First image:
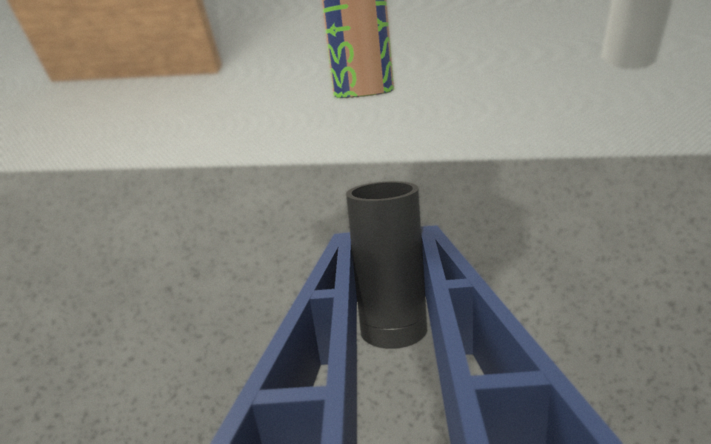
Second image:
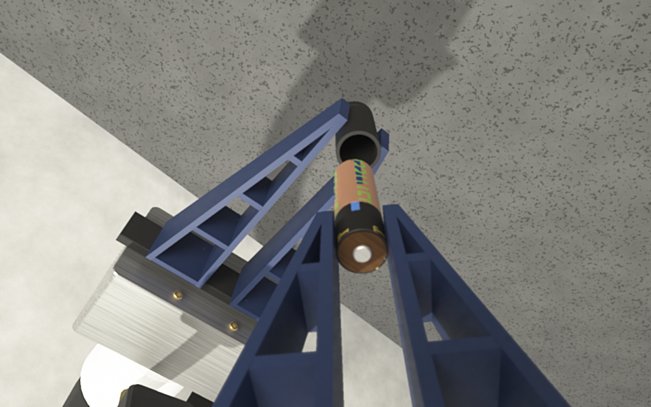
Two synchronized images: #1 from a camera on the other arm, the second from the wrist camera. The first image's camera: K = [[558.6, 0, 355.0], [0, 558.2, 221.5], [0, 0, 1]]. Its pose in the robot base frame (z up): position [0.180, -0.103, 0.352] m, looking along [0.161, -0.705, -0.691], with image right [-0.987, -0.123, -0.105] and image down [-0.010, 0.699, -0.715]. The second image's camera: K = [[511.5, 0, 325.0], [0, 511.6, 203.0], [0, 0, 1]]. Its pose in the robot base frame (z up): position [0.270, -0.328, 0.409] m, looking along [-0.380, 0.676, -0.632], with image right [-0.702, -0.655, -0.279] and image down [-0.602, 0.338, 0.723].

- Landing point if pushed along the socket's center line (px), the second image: (351, 152)
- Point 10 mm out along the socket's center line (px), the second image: (359, 162)
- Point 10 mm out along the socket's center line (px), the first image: (378, 150)
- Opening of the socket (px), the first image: (382, 190)
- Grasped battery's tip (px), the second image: (353, 177)
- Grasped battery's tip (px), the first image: (364, 94)
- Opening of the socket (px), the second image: (358, 152)
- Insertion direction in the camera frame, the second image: [0.01, -0.47, 0.88]
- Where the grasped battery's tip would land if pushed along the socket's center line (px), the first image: (372, 192)
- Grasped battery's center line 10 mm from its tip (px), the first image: (359, 49)
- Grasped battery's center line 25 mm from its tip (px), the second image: (357, 209)
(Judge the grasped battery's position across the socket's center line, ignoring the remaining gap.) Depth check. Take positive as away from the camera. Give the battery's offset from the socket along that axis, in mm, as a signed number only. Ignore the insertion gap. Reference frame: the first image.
-1.7
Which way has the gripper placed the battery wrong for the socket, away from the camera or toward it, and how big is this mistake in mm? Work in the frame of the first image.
Toward the camera, 1.7 mm.
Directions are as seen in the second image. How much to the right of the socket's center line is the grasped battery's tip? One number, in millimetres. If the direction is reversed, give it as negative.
-2.8
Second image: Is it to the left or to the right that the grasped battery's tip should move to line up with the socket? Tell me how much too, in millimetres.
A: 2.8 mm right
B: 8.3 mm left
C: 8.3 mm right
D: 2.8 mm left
A
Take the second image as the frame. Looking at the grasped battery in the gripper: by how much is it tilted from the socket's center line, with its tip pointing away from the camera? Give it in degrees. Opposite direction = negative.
1
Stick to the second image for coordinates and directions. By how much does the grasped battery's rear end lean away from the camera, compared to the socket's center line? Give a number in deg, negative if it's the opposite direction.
-1
